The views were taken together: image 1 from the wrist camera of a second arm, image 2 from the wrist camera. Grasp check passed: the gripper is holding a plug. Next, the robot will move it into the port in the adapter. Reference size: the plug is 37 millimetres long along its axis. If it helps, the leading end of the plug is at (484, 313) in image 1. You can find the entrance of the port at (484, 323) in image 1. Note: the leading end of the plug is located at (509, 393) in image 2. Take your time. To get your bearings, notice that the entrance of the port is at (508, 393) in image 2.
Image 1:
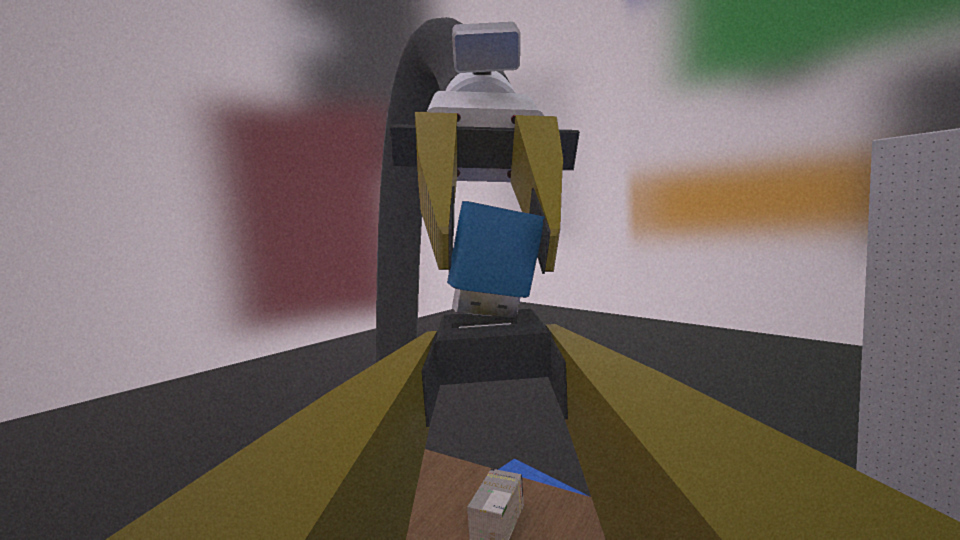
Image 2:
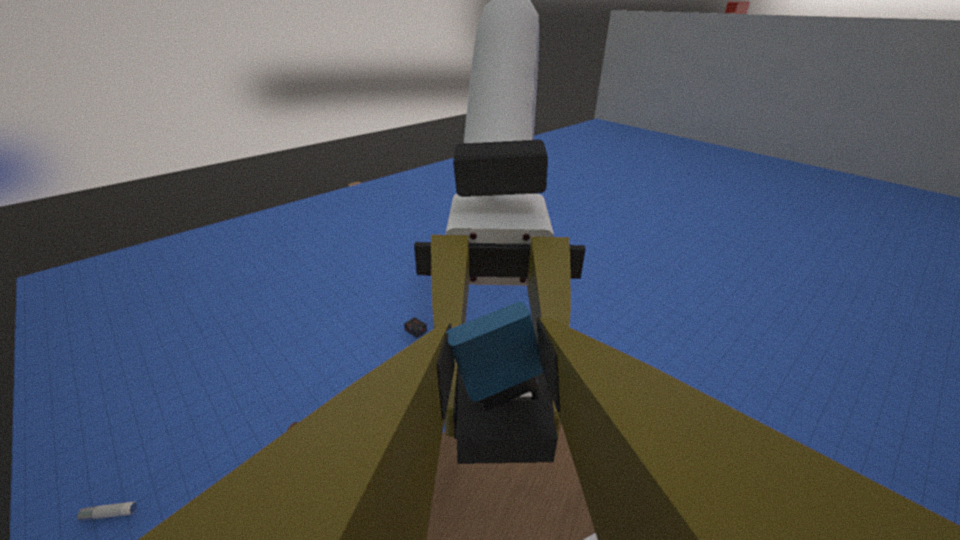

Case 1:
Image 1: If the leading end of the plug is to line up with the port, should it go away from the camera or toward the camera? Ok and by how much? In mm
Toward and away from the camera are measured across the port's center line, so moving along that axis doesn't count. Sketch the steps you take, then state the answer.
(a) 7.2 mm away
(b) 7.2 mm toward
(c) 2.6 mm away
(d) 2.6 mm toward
Image 1: tip at (484, 313), port at (484, 323)
Image 2: tip at (509, 393), port at (508, 393)
Let g be the gap along the axis, d the offset away from image 1's camera, and s the offset to the right in image 1
s ≈ 0.0 mm
In image 1 it looks 3.5 mm out along the axis: 0.97 g + 0.25 d = 3.5
In image 2 it looks -0.1 mm out along the axis: 0.64 g - 0.76 d - 0.08 s = -0.1
Solving: g = 2.9 mm, d = 2.6 mm
Final answer: d

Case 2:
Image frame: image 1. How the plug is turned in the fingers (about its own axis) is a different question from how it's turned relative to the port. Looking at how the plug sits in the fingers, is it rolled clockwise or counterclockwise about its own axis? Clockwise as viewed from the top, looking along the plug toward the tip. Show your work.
Across its tip, its midline runs from (453, 310) to (513, 316)
Square in the fingers, that would run from (452, 307) to (515, 319)
So it's rolled about 16° counterclockwise
Final answer: counterclockwise

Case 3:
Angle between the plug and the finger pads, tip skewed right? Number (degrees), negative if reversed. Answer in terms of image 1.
-9

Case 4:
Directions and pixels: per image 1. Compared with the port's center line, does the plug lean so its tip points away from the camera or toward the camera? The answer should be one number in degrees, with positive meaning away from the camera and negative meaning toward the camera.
0

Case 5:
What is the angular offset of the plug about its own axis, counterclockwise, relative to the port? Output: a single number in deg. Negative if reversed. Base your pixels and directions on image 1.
16

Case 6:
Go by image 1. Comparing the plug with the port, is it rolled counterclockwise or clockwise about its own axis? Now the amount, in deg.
16° counterclockwise
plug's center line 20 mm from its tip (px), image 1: (494, 258)
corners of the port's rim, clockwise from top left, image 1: (451, 323), (516, 318), (519, 323), (451, 328)
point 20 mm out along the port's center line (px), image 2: (511, 357)
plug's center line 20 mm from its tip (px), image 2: (498, 358)
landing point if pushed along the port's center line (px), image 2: (509, 398)
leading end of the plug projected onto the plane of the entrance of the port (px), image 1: (484, 321)
